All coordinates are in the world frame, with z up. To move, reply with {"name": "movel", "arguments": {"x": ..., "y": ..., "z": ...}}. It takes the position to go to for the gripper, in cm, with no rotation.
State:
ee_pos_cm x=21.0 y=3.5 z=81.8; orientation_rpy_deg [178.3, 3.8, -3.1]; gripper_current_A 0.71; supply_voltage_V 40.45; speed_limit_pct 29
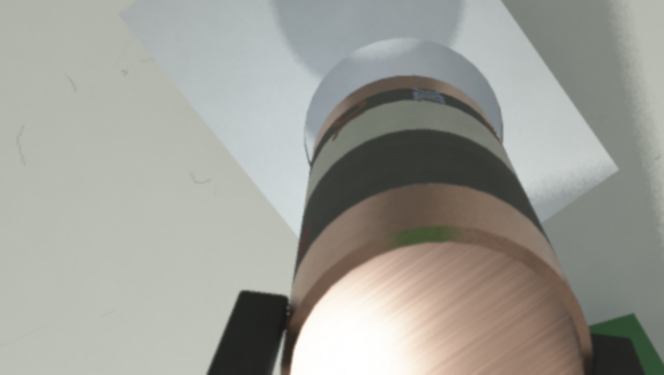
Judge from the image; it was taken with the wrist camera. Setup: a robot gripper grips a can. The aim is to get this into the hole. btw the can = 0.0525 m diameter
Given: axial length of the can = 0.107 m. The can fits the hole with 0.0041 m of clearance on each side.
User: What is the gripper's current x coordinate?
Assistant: 21.0 cm
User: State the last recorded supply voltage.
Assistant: 40.45 V
